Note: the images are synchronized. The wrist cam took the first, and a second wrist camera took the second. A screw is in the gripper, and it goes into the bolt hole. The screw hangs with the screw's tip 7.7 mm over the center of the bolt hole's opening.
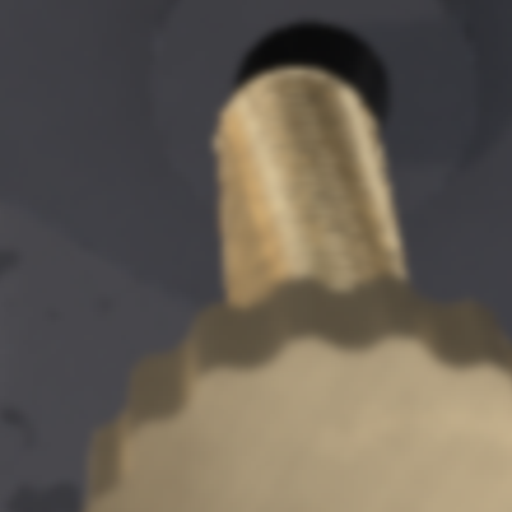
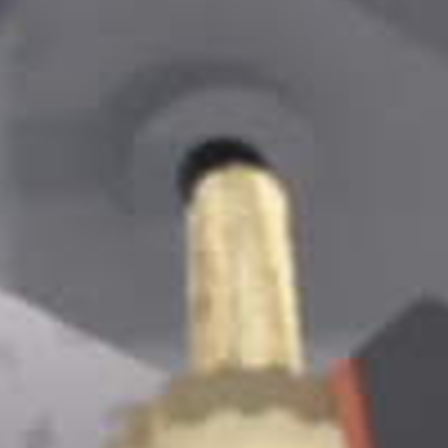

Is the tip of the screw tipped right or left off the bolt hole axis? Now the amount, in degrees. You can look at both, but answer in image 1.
Left, 3°
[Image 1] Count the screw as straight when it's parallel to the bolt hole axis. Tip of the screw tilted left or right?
Left
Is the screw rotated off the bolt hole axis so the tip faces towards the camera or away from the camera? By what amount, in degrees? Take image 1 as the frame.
Away, 3°
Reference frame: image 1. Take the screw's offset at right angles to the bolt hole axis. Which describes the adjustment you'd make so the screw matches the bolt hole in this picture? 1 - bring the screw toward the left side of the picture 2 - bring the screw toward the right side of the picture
2
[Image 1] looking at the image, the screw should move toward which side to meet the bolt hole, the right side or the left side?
the right side
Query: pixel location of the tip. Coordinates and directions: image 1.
(296, 140)
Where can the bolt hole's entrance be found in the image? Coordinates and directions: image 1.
(312, 94)
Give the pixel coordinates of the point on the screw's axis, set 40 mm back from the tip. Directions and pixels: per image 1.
(336, 432)
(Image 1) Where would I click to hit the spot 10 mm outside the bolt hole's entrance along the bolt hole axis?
(312, 155)
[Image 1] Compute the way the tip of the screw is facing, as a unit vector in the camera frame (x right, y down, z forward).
[0.10, -0.19, 0.98]
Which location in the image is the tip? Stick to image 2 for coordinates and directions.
(237, 207)
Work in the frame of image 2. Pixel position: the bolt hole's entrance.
(223, 178)
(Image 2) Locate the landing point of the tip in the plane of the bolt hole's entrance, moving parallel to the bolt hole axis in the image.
(232, 178)
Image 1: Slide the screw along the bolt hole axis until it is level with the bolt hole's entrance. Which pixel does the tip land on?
(296, 94)
